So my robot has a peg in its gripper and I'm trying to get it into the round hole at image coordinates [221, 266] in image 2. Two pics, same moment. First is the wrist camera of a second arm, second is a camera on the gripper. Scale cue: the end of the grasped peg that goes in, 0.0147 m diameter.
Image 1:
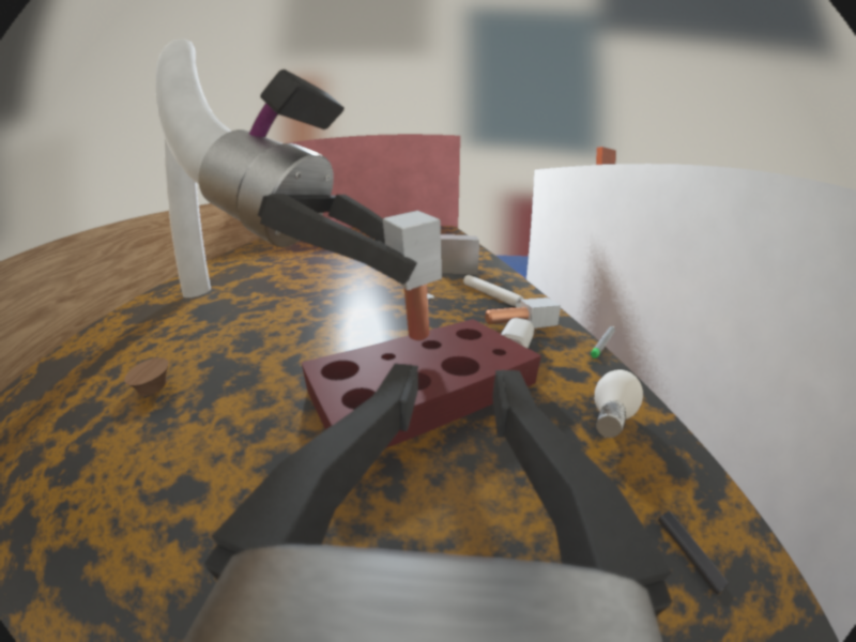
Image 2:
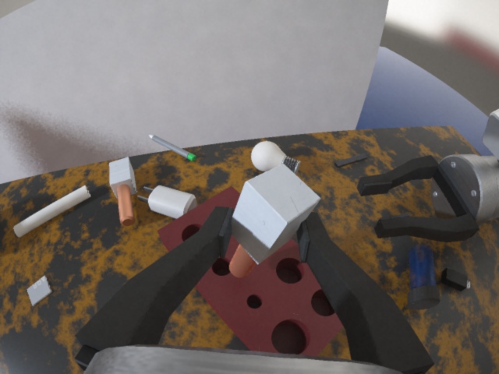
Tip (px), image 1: (419, 336)
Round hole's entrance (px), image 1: (431, 344)
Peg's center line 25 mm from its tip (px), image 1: (416, 305)
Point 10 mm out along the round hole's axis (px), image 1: (431, 332)
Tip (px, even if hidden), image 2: (239, 268)
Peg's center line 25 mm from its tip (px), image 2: (248, 253)
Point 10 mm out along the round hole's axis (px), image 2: (221, 260)
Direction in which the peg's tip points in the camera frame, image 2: [-0.24, 0.66, 0.71]
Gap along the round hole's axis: 0.0126 m
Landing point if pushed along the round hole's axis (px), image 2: (239, 275)
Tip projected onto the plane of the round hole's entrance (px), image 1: (419, 351)
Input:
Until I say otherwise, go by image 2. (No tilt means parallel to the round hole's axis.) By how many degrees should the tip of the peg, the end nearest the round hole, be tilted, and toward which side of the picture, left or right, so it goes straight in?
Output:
12.7° to the right
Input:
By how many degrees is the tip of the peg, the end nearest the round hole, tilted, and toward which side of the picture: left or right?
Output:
12.7° to the left
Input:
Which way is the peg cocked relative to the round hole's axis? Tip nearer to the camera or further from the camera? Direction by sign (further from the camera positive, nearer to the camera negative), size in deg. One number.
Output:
2.2
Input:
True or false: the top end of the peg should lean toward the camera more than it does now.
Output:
False
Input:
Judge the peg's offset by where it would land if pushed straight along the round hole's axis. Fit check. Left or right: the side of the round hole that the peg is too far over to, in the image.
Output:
Right
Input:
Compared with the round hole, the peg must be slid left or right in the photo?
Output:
Left
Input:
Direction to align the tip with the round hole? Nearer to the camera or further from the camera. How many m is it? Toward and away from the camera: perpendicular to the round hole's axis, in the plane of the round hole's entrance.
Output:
0.0083 m further
